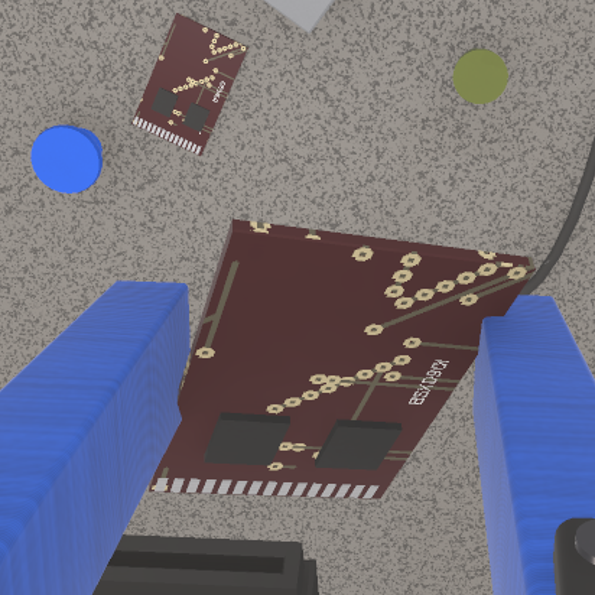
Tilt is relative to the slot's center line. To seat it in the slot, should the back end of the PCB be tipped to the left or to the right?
left
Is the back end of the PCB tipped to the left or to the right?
right
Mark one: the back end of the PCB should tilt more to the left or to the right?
left
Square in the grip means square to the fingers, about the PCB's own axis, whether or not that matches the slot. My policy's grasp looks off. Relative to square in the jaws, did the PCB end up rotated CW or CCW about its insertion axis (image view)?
CCW
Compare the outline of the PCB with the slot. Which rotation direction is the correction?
Clockwise
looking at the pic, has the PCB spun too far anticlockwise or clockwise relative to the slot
anticlockwise
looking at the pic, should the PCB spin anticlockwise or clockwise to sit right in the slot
clockwise
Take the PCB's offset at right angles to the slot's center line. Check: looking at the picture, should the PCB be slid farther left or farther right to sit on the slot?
Farther left
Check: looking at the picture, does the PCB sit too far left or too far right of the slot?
Too far right
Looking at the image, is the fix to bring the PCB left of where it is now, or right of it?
The fix is to bring it left.
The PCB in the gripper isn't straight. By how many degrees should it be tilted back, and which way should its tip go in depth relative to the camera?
9°, tip toward the camera
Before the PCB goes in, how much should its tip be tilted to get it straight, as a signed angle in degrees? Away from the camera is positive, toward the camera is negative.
-9°
